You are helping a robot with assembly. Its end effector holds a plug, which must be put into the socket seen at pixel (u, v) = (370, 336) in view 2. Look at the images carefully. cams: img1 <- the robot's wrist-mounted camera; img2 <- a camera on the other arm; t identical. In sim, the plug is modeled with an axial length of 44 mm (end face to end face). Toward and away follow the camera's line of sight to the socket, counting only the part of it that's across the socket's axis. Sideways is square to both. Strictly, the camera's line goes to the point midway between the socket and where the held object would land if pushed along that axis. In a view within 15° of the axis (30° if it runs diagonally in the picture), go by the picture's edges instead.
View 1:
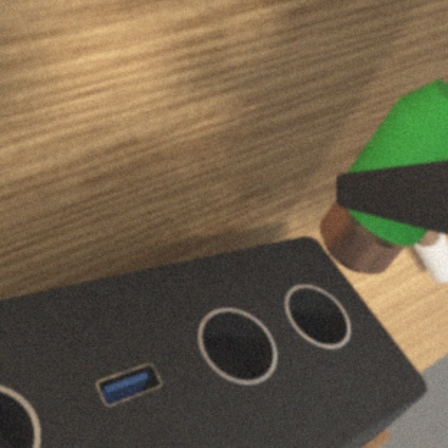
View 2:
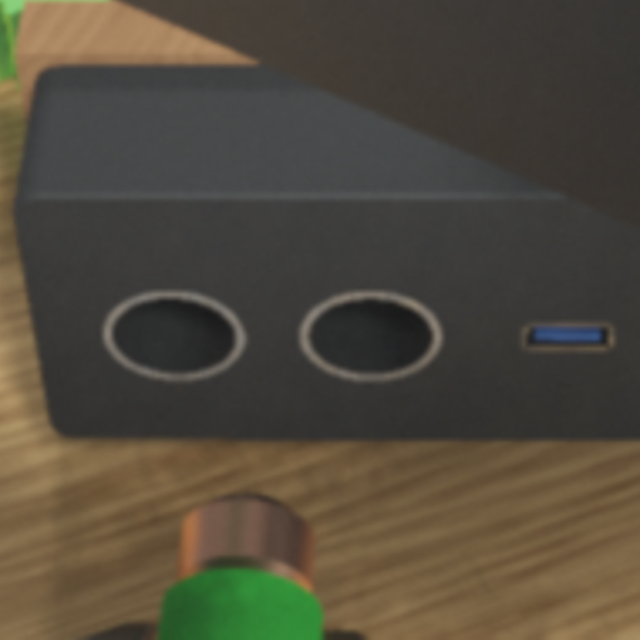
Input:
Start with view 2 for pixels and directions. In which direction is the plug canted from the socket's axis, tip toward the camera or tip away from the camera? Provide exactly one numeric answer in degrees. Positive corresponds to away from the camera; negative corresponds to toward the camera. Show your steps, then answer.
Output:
Tip at (250, 518)
10 mm back along its center line: (244, 583)
If it were straight, that would be at (246, 582)
The difference has a component of 1.2 px away from the camera
At about 3.97 px/mm, that's 1.2 / 3.97 = 0.3 mm
Its rear end leans asin(0.3 / 10) = 2° that way, so its tip points toward the camera
Answer: -2
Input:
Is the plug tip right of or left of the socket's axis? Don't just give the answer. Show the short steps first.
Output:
Tip at (250, 518), socket at (370, 336)
Gap along the axis ≈ 31.4 mm
Pushed straight in, it lands at (259, 335)
Its miss has a component of 110.8 px left
Scale that way ≈ 6.56 px/mm
Offset = 110.8 / 6.56 = 16.9 mm
Answer: left
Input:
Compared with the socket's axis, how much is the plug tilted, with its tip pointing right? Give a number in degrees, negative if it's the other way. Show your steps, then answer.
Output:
Tip at (250, 518)
10 mm back along its center line: (244, 583)
If it were straight, that would be at (246, 582)
The difference has a component of 2.3 px left
At about 7.28 px/mm, that's 2.3 / 7.28 = 0.3 mm
Its rear end leans asin(0.3 / 10) = 2° that way, so its tip points right
Answer: 2
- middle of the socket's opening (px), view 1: (238, 344)
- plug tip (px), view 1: (348, 251)
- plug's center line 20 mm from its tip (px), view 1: (395, 190)
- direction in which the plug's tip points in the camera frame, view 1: [-0.46, 0.74, 0.49]
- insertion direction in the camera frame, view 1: [-0.46, 0.72, 0.53]
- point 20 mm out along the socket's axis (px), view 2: (370, 449)
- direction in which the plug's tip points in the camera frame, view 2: [0.05, -0.66, 0.75]
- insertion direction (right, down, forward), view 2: [0.02, -0.64, 0.77]
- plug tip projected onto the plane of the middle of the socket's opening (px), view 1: (286, 328)
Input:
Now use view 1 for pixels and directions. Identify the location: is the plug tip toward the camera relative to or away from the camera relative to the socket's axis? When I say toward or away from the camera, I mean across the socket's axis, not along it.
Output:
away
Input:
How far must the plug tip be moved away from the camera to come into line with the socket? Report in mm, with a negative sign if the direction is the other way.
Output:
-15.3
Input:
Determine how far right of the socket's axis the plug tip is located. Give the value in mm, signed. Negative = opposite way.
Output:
7.1
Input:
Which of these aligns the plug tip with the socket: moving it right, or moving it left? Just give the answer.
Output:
left
